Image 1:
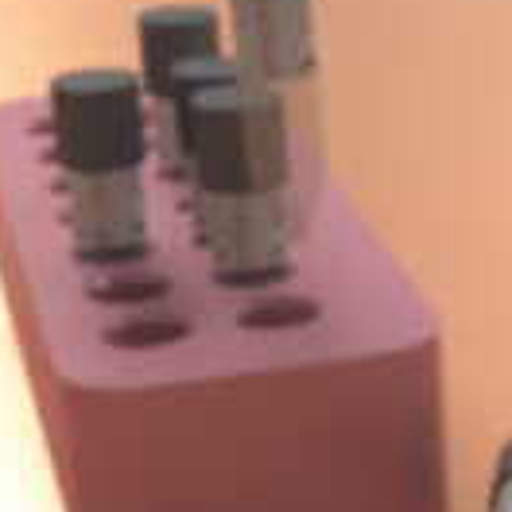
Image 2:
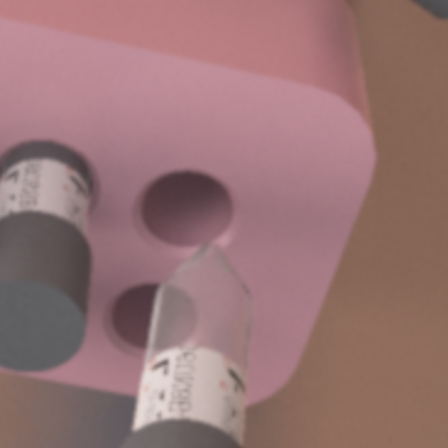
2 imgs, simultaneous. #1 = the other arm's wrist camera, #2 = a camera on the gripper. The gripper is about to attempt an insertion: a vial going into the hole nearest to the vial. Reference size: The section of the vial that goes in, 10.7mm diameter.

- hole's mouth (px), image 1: (275, 312)
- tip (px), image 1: (296, 239)
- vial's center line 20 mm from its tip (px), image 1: (280, 94)
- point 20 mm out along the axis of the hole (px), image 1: (264, 173)
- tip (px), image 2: (211, 252)
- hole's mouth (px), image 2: (187, 215)
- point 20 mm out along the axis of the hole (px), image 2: (185, 321)
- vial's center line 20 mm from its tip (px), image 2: (196, 368)
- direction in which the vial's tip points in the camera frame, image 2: [0.11, -0.66, 0.74]
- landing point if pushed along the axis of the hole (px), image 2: (210, 196)
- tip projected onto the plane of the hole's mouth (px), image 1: (302, 314)
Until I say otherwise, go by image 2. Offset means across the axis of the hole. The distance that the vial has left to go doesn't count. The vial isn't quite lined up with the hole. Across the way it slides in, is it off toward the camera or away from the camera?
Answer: toward
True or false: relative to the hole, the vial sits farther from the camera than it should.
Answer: False
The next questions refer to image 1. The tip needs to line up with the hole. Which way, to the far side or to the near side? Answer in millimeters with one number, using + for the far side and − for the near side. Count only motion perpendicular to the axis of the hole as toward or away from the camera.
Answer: +1.5
